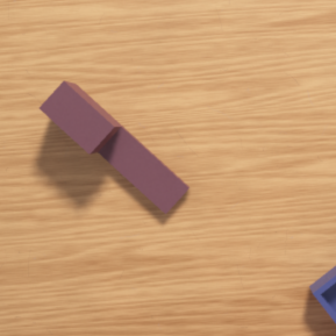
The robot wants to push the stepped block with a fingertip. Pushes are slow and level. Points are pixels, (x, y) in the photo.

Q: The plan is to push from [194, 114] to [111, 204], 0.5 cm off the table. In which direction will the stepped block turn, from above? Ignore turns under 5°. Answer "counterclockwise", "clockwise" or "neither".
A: clockwise
